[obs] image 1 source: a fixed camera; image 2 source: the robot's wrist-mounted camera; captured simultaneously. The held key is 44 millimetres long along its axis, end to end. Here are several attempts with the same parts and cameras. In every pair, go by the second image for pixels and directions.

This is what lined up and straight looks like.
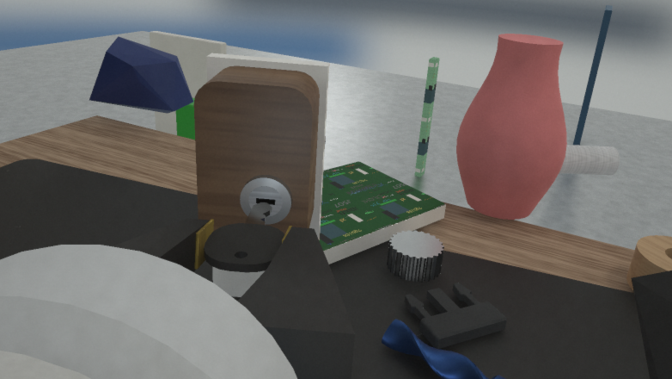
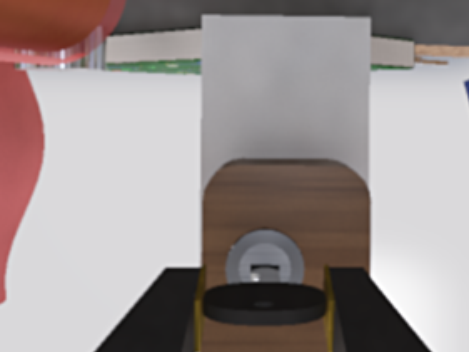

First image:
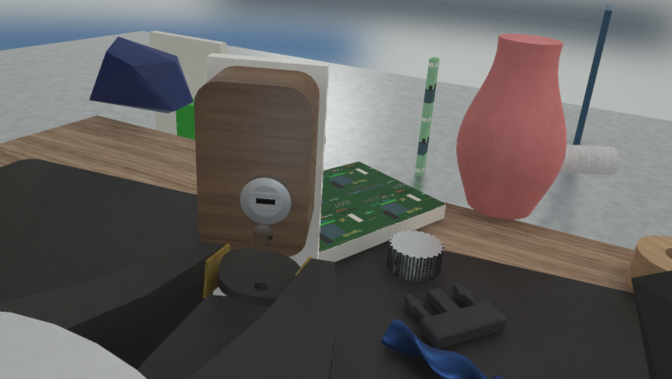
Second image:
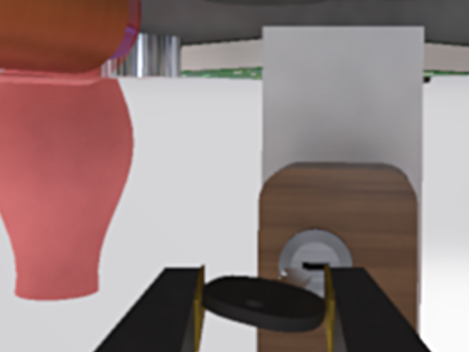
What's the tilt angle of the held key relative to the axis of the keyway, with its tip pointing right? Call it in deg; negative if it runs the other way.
9
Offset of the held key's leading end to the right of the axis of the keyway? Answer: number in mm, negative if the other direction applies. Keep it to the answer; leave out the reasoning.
-2
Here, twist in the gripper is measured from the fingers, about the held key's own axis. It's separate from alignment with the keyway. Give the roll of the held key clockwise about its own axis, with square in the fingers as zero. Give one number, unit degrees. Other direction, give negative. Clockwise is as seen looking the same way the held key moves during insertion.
10
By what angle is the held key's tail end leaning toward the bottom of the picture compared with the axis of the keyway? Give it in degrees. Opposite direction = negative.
0
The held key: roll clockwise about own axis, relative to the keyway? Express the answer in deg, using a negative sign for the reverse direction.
10
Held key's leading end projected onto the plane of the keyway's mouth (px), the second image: (306,259)
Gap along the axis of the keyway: 17 mm

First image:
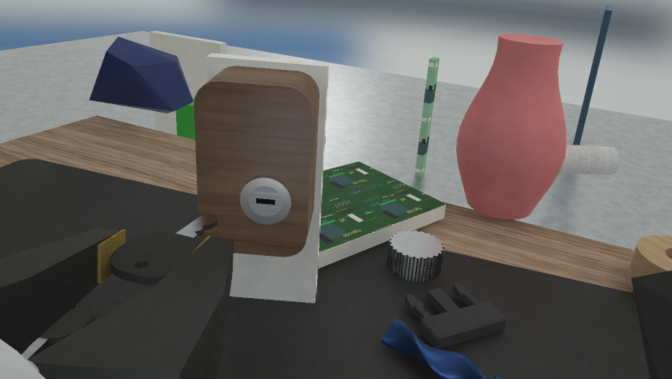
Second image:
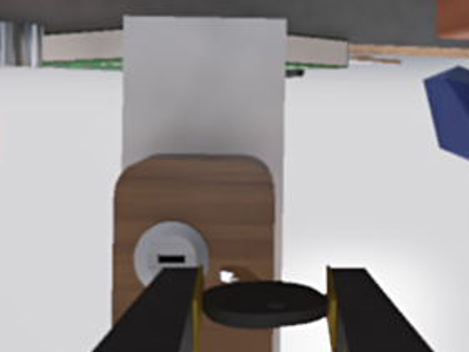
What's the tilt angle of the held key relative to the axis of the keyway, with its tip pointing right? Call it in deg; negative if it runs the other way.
-17
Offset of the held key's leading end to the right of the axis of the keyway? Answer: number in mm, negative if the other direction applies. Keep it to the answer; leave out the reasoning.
16
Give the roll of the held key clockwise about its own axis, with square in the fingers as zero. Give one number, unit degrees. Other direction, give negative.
0
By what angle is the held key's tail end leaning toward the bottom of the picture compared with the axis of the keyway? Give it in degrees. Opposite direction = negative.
2
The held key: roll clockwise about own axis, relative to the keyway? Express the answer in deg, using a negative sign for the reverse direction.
0
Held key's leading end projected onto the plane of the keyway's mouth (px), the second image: (231,257)
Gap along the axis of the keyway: 15 mm

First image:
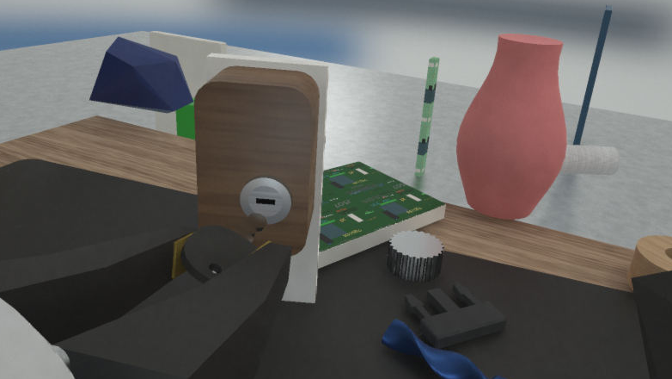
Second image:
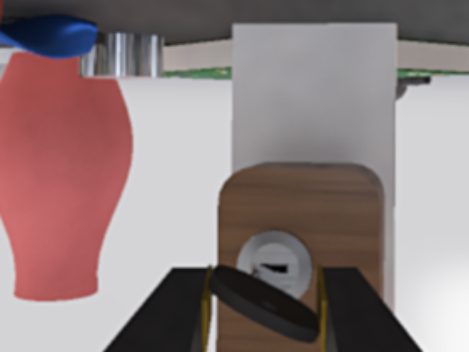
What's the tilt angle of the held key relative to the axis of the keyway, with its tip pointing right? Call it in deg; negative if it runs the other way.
-11
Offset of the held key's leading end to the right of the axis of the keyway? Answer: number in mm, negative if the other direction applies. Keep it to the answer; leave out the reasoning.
0
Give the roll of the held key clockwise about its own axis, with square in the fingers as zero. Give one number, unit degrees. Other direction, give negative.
27
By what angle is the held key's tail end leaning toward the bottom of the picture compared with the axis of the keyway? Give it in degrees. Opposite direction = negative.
0
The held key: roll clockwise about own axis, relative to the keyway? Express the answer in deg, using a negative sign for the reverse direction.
27
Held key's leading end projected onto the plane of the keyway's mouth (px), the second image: (272,263)
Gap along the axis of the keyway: 10 mm
